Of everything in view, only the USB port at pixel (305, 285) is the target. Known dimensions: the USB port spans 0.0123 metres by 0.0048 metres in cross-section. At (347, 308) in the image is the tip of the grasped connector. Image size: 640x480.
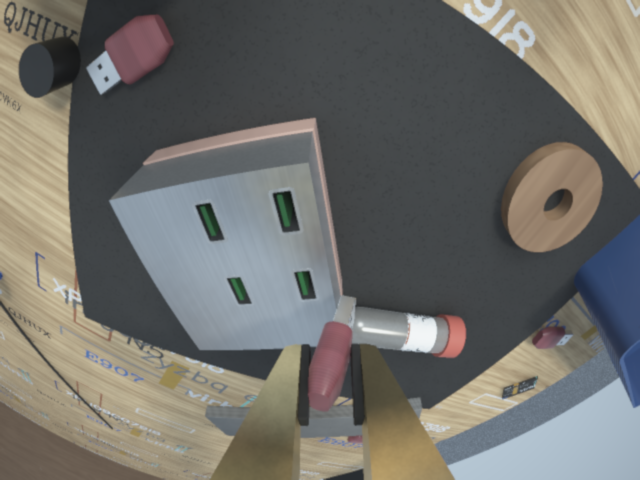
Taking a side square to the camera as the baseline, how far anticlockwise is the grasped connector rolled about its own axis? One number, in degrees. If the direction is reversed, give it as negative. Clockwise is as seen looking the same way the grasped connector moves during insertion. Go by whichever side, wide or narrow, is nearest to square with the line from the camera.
9
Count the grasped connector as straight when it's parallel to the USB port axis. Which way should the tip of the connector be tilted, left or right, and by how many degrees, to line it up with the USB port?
Left, 15 degrees
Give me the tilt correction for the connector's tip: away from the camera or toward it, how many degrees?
Away from the camera, 2°
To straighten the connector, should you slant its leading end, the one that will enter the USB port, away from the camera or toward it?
away
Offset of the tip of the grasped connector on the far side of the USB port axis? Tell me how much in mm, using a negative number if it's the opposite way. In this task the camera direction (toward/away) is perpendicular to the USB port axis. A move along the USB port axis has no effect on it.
6.7
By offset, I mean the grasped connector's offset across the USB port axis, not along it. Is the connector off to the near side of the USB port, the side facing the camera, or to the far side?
far
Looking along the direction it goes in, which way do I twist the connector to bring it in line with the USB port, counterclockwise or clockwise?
Twist it 7° counterclockwise.
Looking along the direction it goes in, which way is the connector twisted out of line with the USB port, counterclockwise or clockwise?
It's twisted 7° clockwise out of line.
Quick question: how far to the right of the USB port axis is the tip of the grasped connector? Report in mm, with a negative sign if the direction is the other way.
12.9
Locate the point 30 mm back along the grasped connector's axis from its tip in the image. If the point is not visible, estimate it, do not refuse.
(321, 395)
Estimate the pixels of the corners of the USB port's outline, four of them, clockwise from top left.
(293, 271), (309, 270), (316, 298), (301, 299)
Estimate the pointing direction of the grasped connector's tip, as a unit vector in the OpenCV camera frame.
[0.26, -0.61, 0.74]
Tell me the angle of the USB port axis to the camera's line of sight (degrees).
46°
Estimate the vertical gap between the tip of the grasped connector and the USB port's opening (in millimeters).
3.4 mm
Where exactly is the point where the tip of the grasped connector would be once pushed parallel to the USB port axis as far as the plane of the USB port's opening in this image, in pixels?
(347, 300)
